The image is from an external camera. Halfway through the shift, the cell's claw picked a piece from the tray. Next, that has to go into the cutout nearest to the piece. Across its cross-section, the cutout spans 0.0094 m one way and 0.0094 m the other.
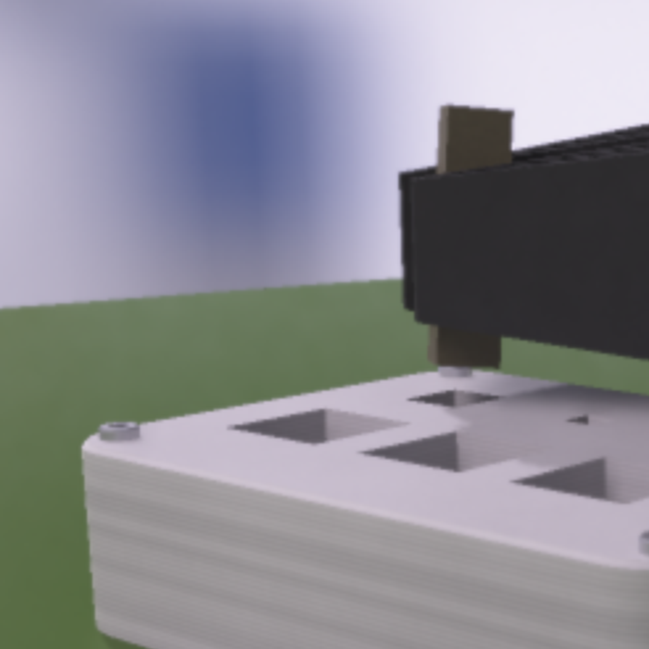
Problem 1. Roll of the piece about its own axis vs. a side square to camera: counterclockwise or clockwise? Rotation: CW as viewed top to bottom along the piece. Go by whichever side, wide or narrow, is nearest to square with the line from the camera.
Counterclockwise
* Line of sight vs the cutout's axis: 79.6°
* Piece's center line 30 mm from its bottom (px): [475, 128]
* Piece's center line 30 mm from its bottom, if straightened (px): [457, 127]
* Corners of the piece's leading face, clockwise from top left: [427, 359], [489, 362], [500, 368], [435, 365]

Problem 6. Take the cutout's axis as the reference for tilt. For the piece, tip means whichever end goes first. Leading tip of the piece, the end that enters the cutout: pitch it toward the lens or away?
Away

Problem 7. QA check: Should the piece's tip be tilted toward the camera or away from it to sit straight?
The tip should be tilted 4.2° away from the camera.
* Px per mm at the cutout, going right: 7.7
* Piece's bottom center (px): [463, 364]
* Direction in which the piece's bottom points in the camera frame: [-0.07, 0.98, 0.18]
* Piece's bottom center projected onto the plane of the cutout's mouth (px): [464, 400]
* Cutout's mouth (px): [455, 398]

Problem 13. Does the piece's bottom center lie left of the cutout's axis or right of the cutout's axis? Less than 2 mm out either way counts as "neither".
neither

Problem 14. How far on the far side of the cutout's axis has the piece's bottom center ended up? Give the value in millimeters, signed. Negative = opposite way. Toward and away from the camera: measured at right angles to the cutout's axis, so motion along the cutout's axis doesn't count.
-1.2
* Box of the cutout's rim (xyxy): [403, 389, 506, 407]
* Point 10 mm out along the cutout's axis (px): [452, 322]
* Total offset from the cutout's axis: 1.7 mm
